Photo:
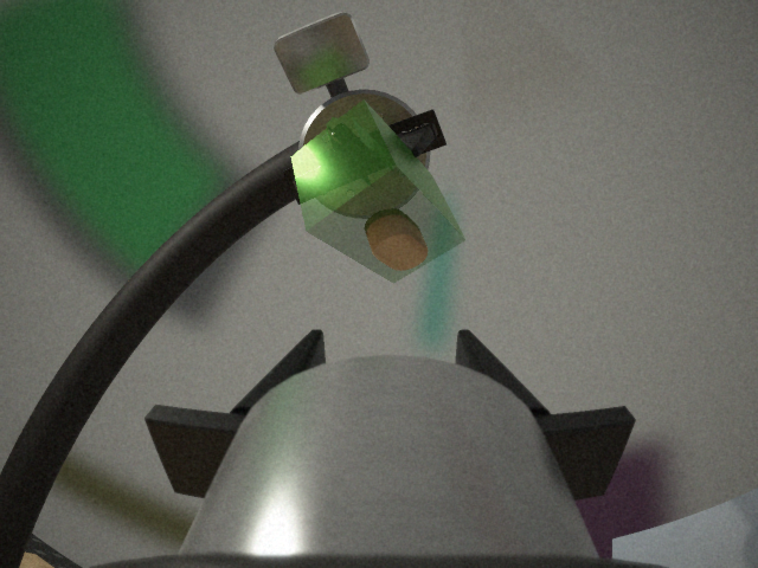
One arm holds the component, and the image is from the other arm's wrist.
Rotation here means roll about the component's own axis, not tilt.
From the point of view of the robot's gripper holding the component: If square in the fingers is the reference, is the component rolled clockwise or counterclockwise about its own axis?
Clockwise
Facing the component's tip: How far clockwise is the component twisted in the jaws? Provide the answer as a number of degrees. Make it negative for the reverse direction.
-18
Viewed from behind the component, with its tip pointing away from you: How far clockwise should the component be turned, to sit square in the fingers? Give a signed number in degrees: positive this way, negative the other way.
-18
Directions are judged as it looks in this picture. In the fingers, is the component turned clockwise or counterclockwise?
Counterclockwise
